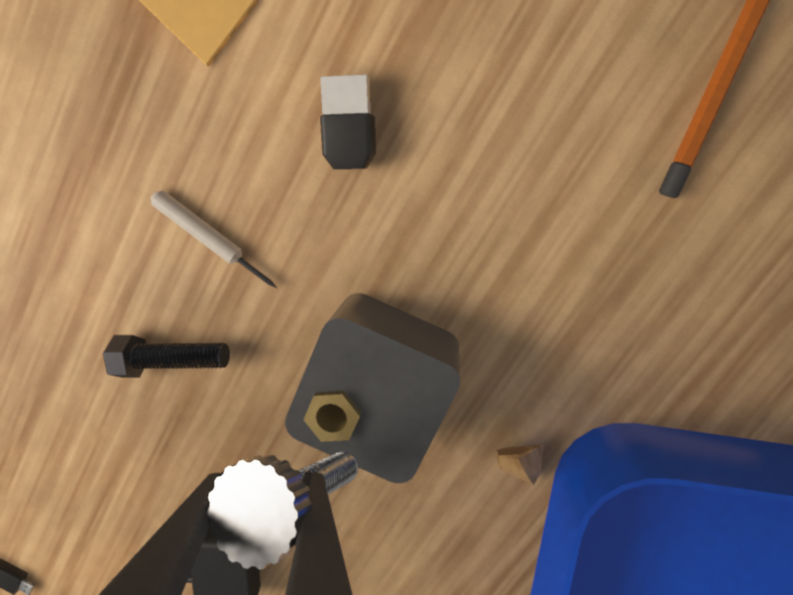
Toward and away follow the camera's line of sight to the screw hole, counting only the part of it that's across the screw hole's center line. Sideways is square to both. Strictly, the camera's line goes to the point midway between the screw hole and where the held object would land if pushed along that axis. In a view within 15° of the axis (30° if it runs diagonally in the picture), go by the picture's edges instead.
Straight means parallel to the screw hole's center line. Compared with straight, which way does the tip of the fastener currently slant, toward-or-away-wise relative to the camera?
Away from the camera
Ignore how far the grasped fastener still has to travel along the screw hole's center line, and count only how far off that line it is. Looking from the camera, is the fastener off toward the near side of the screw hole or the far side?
Far side
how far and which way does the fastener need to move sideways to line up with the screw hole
12.0 mm left
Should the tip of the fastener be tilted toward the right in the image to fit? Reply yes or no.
no
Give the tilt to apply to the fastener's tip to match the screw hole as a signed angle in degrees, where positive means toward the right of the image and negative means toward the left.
-19.3°
